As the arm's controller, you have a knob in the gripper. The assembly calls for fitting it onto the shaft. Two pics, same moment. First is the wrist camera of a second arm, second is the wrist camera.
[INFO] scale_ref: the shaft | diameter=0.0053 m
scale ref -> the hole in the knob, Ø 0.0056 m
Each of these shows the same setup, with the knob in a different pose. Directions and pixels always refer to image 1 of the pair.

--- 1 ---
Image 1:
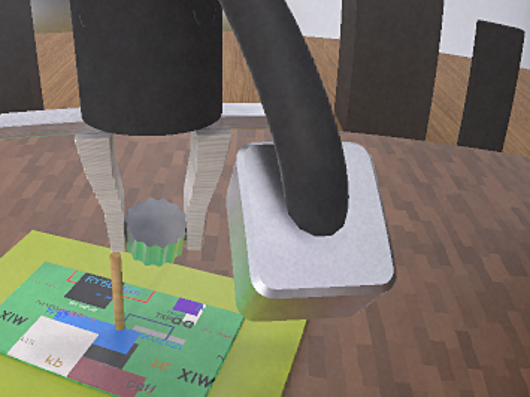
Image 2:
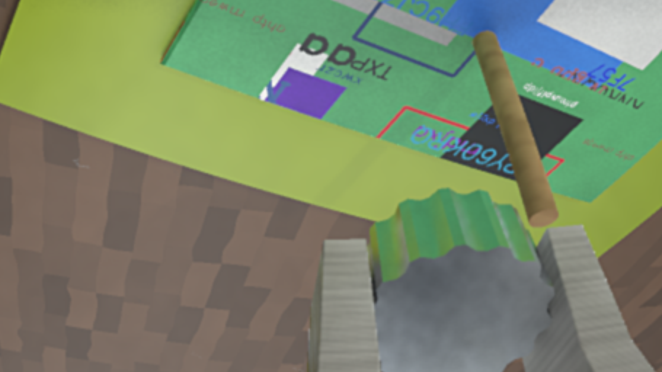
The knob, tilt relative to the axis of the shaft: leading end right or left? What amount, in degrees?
4° left
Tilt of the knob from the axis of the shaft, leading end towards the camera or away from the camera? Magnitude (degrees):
21° away

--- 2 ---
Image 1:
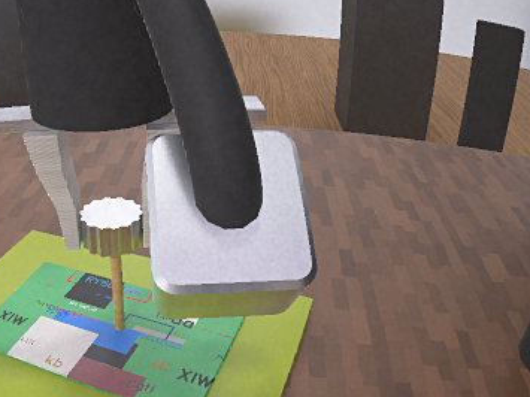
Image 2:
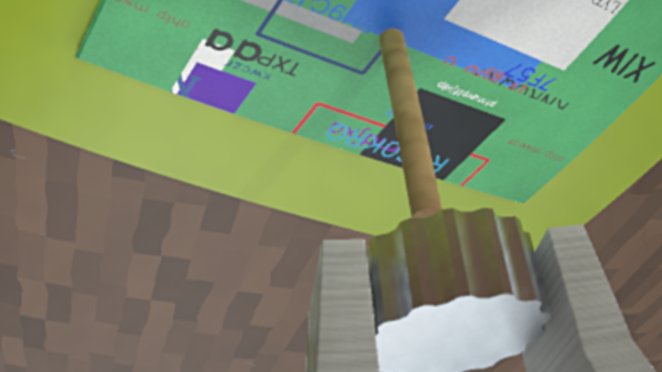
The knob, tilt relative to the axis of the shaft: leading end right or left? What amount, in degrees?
0°
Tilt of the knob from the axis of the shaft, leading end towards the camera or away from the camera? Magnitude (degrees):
0°

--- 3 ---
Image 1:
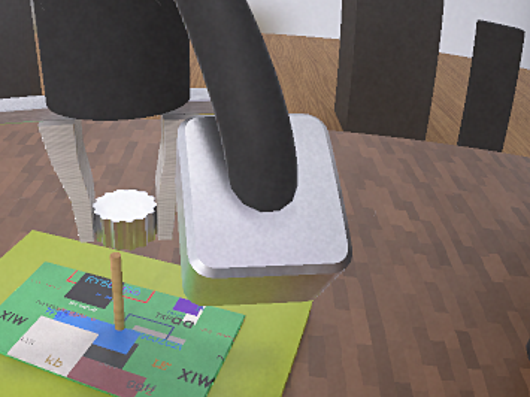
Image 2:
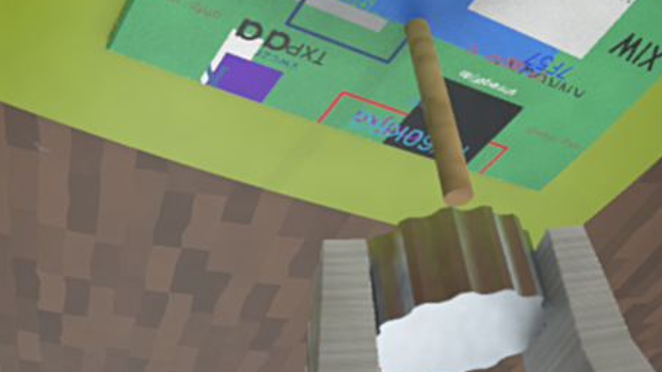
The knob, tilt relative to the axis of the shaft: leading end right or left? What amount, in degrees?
1° right
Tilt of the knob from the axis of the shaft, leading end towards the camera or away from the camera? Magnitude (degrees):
2° away

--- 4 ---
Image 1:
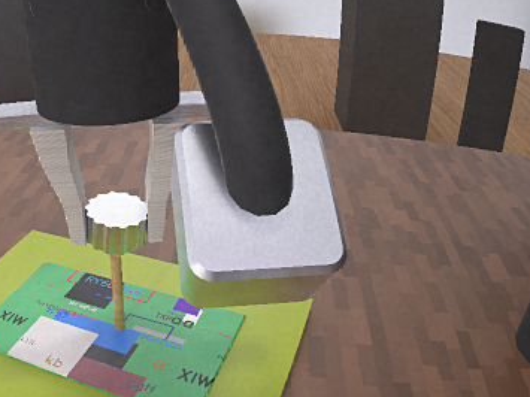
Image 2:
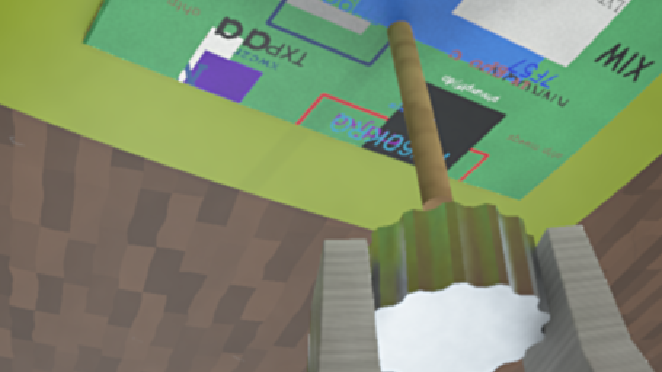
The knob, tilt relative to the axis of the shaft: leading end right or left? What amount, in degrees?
6° left
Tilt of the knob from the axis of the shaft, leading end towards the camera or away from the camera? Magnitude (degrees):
5° away
